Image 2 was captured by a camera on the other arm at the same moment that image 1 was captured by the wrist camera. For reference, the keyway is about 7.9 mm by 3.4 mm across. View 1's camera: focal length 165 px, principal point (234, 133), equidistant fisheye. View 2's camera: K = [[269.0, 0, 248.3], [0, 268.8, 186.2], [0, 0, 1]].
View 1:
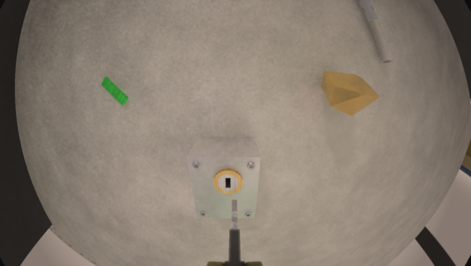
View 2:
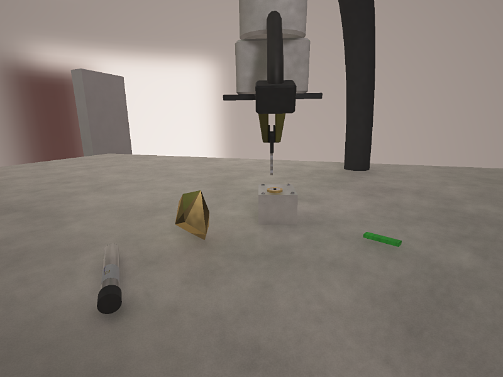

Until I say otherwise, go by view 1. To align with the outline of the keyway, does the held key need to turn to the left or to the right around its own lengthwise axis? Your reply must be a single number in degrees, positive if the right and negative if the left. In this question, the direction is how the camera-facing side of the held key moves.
0.0

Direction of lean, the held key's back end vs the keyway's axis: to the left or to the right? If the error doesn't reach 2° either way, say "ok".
ok

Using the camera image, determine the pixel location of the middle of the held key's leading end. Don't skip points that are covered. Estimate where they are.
(234, 201)

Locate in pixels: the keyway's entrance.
(228, 183)

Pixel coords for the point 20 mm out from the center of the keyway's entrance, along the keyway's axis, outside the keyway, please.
(226, 204)

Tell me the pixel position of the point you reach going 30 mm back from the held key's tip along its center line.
(234, 247)

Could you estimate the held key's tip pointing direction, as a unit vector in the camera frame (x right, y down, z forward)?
[0.00, -0.33, 0.94]

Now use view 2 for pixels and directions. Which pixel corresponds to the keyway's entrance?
(274, 189)

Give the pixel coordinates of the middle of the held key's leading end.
(271, 175)

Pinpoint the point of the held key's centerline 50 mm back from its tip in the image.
(271, 131)

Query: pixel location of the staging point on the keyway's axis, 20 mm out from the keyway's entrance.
(275, 172)

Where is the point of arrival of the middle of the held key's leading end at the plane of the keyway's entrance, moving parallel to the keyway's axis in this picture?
(271, 189)

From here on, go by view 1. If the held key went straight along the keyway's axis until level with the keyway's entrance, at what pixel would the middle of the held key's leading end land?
(234, 183)
